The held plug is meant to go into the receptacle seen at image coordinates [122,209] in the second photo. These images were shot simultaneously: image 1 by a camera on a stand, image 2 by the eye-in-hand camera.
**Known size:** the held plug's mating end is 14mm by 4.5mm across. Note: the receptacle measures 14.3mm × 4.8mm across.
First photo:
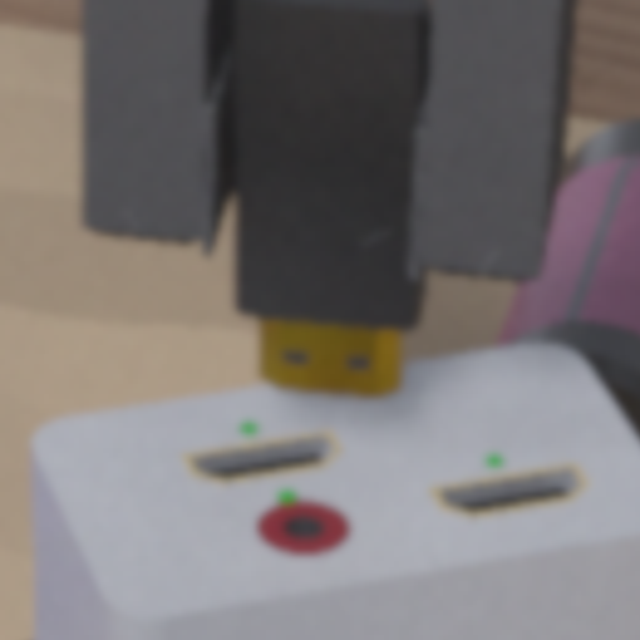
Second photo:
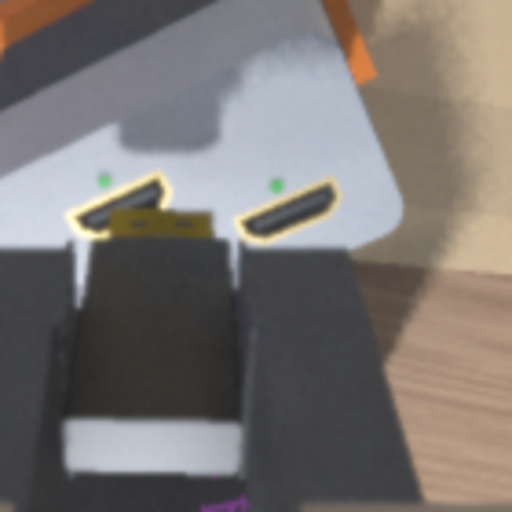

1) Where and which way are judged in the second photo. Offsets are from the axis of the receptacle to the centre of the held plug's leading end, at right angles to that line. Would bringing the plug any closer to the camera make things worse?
Yes
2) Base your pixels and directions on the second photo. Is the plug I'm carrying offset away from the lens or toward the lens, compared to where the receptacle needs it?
It's offset toward the lens.
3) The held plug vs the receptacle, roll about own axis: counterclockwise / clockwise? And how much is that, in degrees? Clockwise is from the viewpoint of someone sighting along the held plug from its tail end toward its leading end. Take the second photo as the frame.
clockwise, 27 degrees
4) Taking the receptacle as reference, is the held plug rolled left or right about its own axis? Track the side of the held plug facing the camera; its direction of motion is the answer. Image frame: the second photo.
right
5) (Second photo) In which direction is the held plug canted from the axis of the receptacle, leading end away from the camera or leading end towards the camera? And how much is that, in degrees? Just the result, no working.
0 degrees
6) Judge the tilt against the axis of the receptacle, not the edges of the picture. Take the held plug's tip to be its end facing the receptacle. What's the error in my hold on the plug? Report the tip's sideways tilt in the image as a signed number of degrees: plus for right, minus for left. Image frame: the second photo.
2°
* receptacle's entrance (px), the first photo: (265, 459)
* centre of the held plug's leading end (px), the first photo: (330, 384)
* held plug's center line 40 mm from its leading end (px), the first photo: (332, 22)
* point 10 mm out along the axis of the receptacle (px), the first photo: (268, 374)
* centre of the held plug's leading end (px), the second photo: (162, 222)
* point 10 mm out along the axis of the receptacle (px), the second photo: (119, 245)
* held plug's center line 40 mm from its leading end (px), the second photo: (153, 422)
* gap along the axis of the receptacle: 8.0 mm
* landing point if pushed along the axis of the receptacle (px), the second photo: (162, 193)
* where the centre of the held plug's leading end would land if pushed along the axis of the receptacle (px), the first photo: (327, 451)
